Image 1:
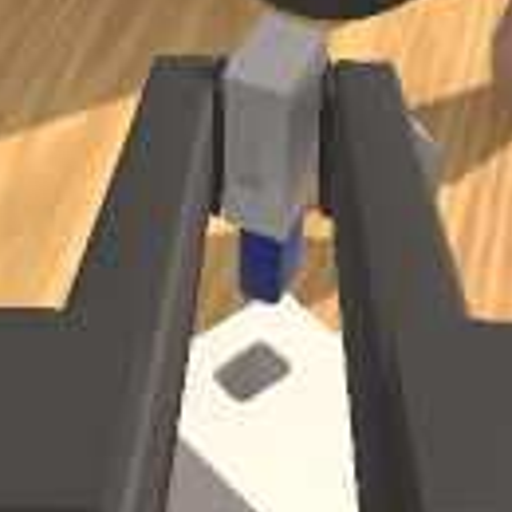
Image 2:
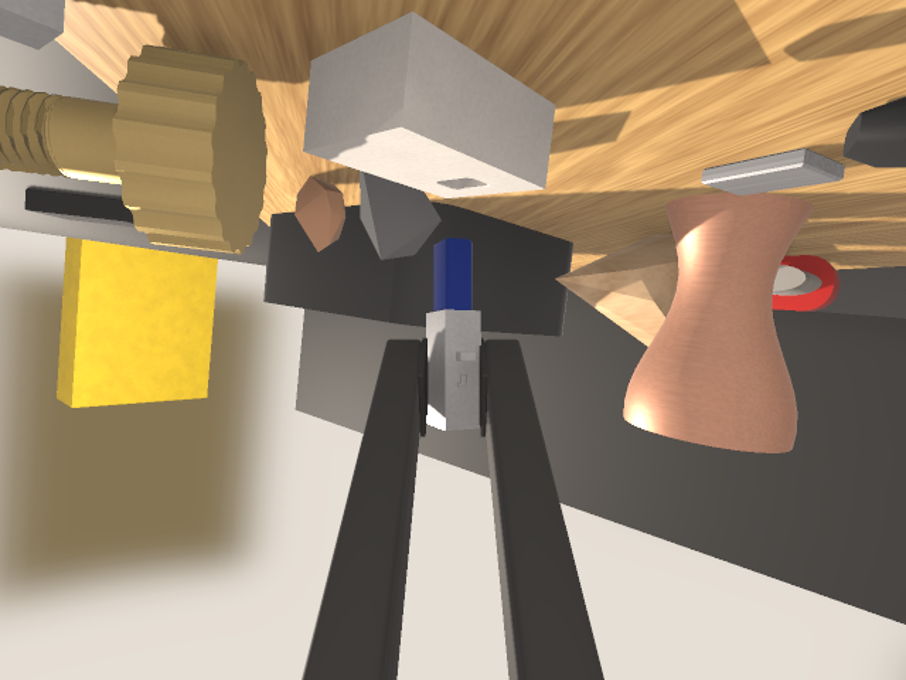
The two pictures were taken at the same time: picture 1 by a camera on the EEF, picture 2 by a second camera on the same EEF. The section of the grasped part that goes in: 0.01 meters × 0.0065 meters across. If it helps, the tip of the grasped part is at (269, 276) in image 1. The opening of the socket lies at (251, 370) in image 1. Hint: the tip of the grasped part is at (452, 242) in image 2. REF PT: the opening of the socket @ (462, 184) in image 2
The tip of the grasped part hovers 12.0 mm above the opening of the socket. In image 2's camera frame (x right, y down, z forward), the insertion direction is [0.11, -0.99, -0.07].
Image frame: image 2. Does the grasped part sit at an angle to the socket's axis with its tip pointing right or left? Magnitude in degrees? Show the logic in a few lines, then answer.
Tip at (452, 242)
30 mm back along its center line: (452, 370)
If it were straight, that would be at (438, 368)
The difference has a component of 13.8 px right
At about 4.23 px/mm, that's 13.8 / 4.23 = 3.3 mm
Its back end leans asin(3.3 / 30) = 6° that way, so its tip points left
Final answer: 6 degrees left

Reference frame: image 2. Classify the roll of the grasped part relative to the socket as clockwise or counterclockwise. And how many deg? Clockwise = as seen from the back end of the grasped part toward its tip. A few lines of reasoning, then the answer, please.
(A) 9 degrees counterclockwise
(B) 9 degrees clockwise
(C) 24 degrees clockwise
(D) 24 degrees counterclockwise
Across its tip, its midline runs from (440, 241) to (464, 243)
Matched to the socket, that would run from (443, 240) to (461, 244)
So it's rolled about 24° counterclockwise
Final answer: D

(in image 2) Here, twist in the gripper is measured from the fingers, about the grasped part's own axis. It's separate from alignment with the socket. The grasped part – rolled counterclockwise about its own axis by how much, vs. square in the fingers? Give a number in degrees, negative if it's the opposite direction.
-23

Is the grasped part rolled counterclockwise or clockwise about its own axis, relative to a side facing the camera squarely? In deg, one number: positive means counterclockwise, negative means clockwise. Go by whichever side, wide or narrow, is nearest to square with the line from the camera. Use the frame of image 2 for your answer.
-22

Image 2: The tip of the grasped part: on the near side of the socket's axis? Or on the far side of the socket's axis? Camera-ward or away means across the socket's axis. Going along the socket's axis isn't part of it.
far side

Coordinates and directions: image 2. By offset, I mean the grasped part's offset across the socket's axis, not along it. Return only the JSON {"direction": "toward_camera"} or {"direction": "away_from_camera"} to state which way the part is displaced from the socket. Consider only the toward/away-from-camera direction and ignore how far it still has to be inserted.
{"direction": "away_from_camera"}

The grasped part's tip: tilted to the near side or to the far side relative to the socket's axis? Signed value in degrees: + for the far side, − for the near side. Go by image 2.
5

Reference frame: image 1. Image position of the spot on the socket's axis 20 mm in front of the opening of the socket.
(269, 273)

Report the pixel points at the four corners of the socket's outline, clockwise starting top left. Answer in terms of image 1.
(206, 372), (261, 338), (294, 369), (240, 405)

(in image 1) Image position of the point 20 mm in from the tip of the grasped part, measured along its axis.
(272, 180)

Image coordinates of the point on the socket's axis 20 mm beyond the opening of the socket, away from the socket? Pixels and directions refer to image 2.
(452, 275)

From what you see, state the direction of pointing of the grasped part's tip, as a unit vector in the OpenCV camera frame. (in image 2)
[0.00, -1.00, 0.02]

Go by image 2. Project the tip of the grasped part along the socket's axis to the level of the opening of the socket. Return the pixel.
(458, 191)

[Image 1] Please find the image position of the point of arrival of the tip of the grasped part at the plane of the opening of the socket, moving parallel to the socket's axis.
(259, 332)

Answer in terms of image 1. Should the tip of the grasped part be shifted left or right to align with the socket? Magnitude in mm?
0.1 mm left
